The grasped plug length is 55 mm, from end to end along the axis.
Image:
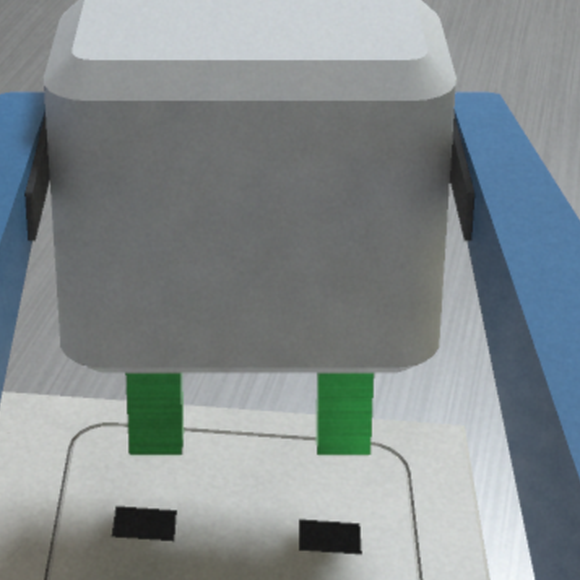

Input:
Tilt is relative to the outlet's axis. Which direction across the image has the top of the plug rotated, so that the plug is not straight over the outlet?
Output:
Left
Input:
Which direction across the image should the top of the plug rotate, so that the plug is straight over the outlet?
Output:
Right
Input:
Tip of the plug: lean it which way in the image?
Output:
Left
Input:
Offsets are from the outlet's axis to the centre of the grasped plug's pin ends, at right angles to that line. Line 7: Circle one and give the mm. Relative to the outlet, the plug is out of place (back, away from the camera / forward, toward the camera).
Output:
Back, away from the camera, 4.2 mm
